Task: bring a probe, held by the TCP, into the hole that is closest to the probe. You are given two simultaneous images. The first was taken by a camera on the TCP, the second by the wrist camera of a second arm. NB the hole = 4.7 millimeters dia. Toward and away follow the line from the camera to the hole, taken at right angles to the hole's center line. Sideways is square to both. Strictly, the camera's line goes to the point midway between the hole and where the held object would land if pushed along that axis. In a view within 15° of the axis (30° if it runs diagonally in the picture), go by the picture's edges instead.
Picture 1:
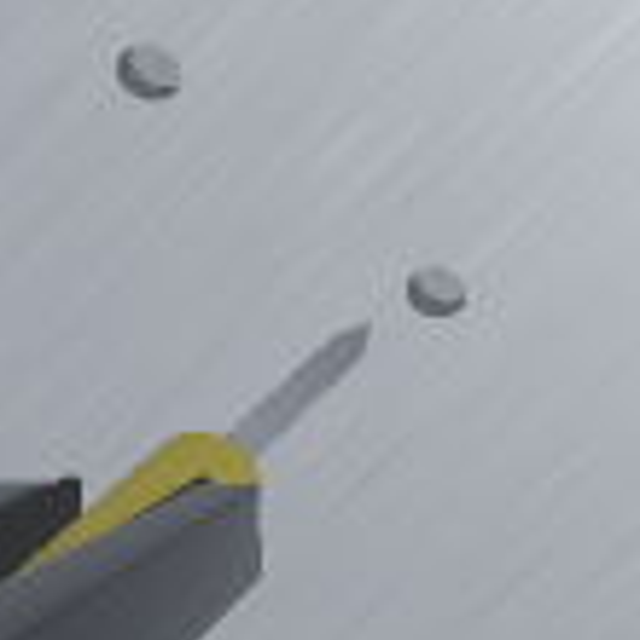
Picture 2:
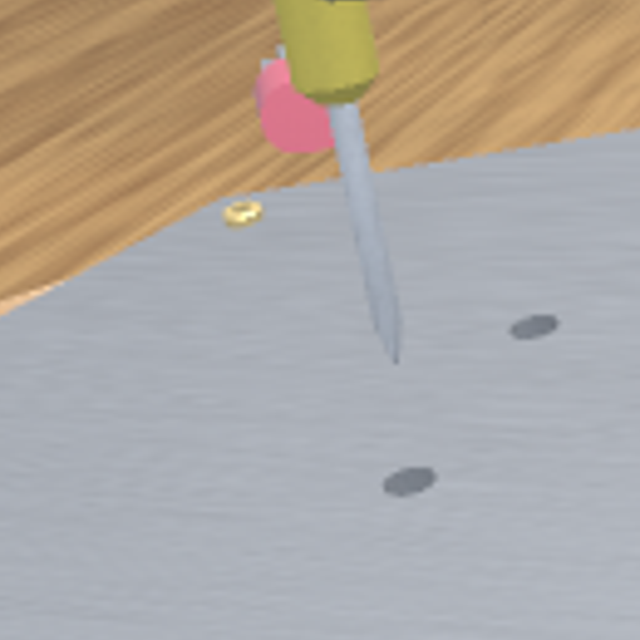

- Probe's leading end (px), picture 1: (368, 327)
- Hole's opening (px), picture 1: (436, 292)
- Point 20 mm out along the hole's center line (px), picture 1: (369, 412)
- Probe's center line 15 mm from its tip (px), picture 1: (278, 412)
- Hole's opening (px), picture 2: (409, 481)
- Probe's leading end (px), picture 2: (396, 364)
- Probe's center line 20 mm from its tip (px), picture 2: (349, 142)
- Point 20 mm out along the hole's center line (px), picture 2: (359, 277)
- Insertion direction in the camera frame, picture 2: [0.17, 0.88, 0.43]
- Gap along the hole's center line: 9.9 mm
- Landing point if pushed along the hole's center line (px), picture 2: (420, 462)
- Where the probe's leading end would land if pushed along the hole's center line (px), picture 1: (402, 271)

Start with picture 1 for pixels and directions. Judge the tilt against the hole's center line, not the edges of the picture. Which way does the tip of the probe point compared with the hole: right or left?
Right

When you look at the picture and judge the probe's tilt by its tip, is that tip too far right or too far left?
The tip is too far right.

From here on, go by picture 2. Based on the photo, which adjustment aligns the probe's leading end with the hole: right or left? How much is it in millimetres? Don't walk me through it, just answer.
1.3 mm left

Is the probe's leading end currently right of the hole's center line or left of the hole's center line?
Right

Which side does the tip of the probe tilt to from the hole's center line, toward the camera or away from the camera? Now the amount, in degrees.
8 degrees toward
